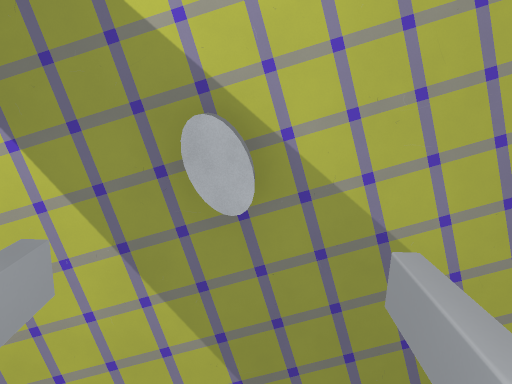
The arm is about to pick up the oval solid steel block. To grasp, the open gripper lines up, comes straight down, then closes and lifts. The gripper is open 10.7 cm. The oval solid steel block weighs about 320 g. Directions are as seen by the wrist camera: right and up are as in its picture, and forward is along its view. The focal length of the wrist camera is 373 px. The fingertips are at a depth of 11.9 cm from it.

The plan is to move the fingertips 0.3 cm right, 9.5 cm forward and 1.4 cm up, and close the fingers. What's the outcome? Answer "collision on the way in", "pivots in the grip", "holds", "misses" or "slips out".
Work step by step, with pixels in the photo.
Open fingertips: (148, 210) and (334, 216)
Their height above the table: 3.2 cm
Way in: clear.
Between the pads: nothing. They close 1.0 cm short of it.
Answer: misses

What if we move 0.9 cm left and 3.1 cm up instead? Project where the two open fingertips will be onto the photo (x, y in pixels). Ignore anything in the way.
(24, 170) and (360, 182)

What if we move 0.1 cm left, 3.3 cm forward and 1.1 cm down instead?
(93, 279) and (356, 288)

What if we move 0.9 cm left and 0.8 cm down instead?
(23, 294) and (359, 306)

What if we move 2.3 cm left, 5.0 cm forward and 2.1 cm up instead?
(61, 199) and (298, 208)
